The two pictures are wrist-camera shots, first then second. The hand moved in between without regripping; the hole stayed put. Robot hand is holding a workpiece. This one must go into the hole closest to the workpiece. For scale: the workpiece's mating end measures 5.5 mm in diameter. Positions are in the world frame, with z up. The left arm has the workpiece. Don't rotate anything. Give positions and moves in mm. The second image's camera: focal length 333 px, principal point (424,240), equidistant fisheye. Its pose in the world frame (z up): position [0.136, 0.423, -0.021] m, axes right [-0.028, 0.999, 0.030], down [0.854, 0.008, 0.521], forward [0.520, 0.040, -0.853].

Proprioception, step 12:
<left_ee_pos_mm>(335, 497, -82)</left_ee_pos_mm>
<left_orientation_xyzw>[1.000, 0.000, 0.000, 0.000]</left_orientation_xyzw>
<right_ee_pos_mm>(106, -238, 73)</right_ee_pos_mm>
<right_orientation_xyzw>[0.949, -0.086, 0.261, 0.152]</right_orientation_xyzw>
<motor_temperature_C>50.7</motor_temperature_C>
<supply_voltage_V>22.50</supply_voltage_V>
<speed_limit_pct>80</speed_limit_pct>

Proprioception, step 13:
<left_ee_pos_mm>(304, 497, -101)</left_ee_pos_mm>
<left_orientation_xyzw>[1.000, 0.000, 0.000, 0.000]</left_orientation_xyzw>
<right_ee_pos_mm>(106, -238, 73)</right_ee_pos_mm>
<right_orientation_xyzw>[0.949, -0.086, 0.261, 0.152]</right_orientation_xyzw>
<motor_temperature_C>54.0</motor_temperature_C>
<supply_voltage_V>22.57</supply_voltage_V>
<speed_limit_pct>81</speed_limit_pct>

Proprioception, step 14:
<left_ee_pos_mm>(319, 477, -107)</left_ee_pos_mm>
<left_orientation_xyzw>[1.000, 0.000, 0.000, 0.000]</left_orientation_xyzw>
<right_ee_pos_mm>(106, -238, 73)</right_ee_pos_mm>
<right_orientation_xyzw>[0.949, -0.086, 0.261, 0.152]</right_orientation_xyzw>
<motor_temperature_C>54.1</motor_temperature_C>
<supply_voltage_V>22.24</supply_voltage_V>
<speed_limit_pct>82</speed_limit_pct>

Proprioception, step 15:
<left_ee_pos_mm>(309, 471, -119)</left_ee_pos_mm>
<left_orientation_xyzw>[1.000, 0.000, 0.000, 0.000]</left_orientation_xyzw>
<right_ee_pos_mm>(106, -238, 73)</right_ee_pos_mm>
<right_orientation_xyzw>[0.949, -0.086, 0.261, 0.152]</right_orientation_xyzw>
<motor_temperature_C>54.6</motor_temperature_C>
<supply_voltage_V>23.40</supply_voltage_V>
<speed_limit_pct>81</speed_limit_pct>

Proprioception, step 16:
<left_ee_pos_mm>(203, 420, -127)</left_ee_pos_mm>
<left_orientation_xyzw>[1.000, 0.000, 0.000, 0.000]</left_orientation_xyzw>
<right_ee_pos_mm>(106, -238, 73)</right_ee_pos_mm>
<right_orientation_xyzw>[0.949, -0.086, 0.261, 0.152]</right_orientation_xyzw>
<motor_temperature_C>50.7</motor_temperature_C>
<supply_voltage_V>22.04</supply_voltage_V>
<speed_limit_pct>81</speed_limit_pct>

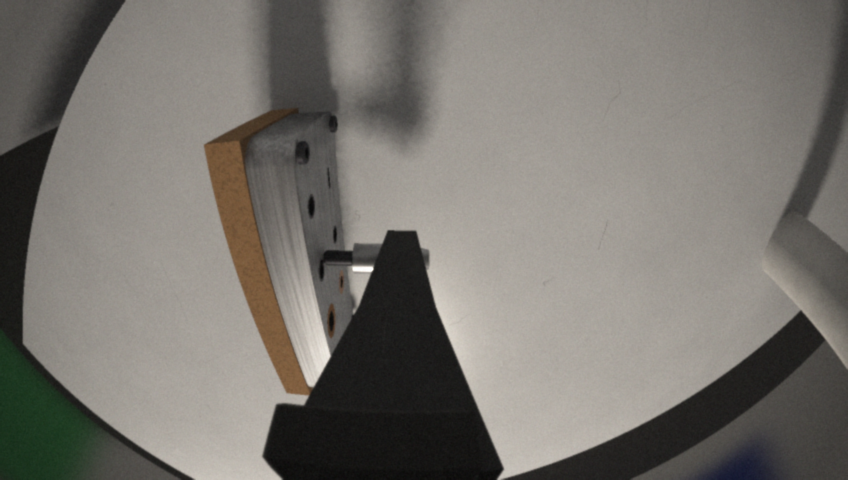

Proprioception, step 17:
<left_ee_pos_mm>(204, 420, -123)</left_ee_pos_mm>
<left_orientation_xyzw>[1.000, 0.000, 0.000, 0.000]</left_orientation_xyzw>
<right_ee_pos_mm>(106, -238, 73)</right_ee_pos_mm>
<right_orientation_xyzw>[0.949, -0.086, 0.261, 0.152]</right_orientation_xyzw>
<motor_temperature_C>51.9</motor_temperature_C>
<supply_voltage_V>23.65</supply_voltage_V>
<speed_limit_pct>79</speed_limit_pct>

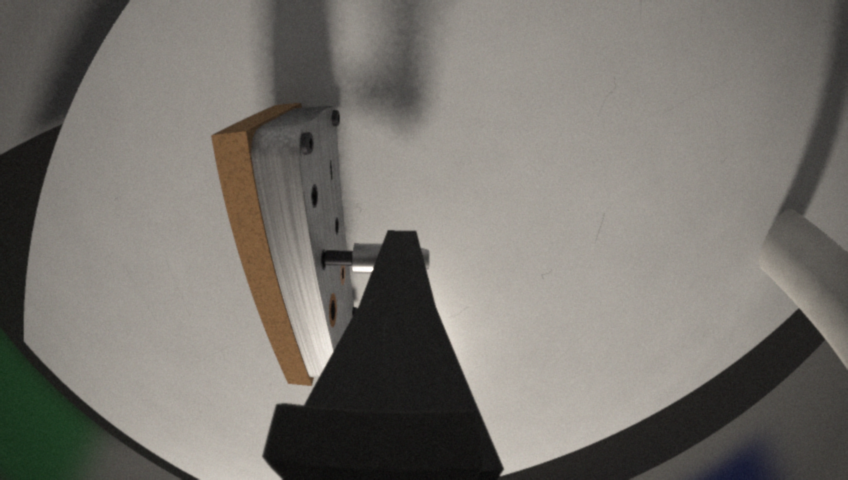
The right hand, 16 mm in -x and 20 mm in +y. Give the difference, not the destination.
(-16, 20, 0)
